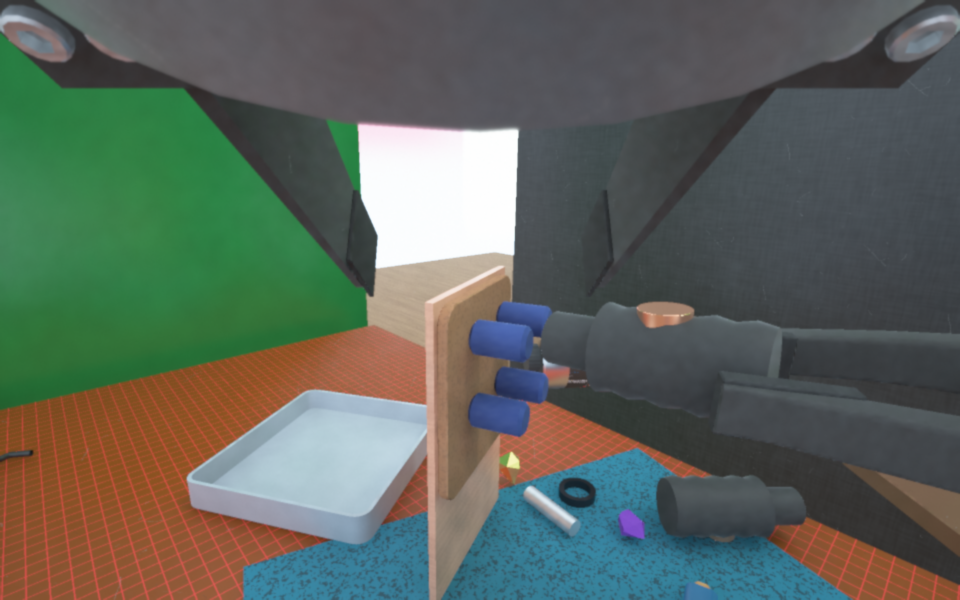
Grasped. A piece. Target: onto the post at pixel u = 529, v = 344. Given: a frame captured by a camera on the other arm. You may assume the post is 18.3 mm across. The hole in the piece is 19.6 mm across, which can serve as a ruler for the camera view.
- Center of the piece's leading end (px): [553, 337]
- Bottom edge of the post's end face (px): [527, 359]
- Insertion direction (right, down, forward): [-0.93, -0.11, 0.36]
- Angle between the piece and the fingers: 25 degrees
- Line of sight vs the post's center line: 75 degrees
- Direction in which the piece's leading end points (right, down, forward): [-0.78, -0.12, 0.61]
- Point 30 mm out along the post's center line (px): [590, 354]
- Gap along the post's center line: 16.0 mm
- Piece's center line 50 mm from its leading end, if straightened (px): [675, 354]
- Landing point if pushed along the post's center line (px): [519, 332]
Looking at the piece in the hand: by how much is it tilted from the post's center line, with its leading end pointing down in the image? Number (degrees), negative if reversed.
-2
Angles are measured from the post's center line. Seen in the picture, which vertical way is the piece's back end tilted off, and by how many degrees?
Down, 2°
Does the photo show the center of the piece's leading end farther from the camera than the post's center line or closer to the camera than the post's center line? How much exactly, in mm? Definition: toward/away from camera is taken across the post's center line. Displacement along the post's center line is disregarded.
Closer, 21.5 mm
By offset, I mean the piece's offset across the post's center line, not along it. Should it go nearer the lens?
No
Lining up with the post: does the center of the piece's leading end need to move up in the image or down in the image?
Down
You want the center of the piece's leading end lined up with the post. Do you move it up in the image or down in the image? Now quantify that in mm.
Down, 5.1 mm
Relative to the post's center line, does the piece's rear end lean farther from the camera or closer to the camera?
Closer
